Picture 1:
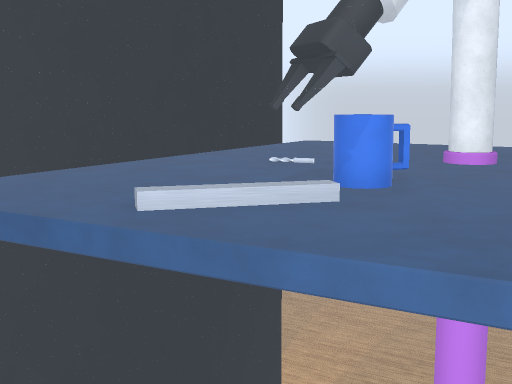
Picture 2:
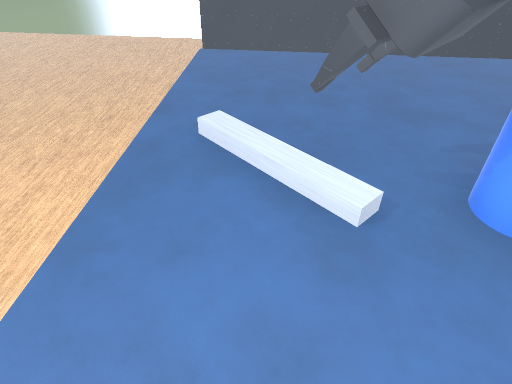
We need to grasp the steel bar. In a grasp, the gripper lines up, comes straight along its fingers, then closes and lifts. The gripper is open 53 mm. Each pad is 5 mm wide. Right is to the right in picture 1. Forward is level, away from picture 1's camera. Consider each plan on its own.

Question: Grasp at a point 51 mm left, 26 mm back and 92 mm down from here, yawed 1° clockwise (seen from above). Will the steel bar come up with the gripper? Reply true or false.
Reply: true

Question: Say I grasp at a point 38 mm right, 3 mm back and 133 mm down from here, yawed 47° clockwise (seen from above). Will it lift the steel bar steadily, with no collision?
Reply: No

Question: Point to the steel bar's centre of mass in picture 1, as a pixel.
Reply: (239, 194)

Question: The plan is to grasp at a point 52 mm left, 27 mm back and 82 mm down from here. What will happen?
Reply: It's held firmly, and lifts cleanly.

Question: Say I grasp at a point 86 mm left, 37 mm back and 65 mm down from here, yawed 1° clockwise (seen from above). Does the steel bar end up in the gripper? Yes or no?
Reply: No

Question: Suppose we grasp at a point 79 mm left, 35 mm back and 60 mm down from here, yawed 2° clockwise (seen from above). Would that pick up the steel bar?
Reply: No.

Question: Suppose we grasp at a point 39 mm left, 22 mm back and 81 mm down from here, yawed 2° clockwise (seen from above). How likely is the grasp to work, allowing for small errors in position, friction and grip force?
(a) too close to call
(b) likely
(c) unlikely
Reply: a

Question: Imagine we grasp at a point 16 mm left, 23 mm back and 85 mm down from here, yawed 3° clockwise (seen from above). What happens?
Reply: It swings in the fingers, since they grip too far from its center of mass.

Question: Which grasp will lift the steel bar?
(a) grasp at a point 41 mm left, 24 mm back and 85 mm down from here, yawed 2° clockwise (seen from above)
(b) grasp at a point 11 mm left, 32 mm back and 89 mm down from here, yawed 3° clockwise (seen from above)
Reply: (a)

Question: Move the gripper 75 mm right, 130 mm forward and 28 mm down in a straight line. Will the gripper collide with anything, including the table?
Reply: Yes.

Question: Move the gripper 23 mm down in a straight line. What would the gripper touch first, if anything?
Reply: Nothing

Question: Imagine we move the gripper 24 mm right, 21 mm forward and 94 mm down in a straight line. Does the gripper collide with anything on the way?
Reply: Yes
